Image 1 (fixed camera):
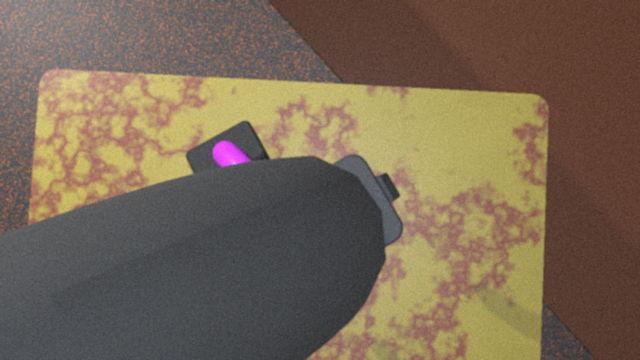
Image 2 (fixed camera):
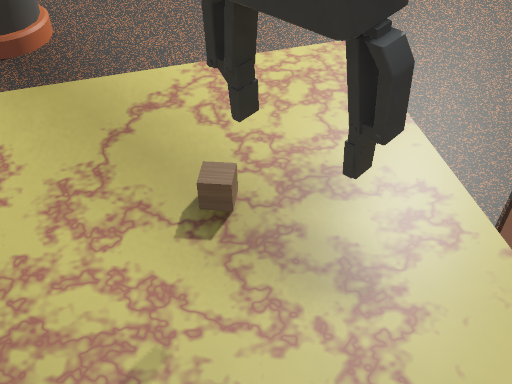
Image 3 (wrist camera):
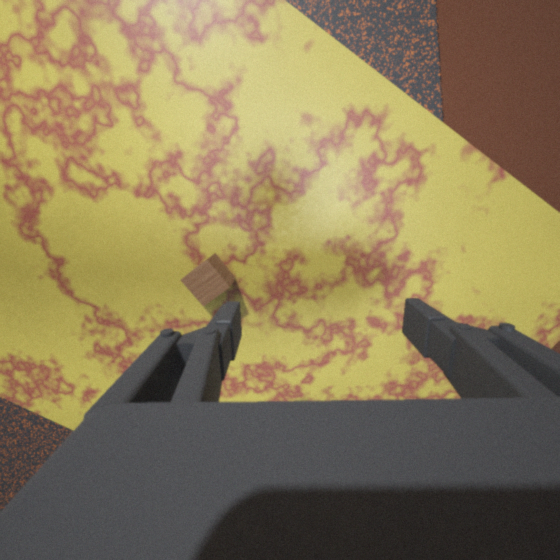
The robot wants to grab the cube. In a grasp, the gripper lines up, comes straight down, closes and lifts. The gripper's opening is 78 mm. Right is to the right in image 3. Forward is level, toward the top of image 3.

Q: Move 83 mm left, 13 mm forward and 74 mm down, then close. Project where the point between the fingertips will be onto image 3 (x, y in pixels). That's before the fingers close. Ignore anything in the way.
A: (195, 258)

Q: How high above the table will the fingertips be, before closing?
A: 13 mm

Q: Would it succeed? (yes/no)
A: no

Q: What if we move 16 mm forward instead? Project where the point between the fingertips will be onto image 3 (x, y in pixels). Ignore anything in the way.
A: (323, 286)

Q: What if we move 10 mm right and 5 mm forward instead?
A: (343, 307)

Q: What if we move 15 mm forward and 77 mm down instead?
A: (308, 255)

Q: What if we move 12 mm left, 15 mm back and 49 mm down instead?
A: (292, 308)
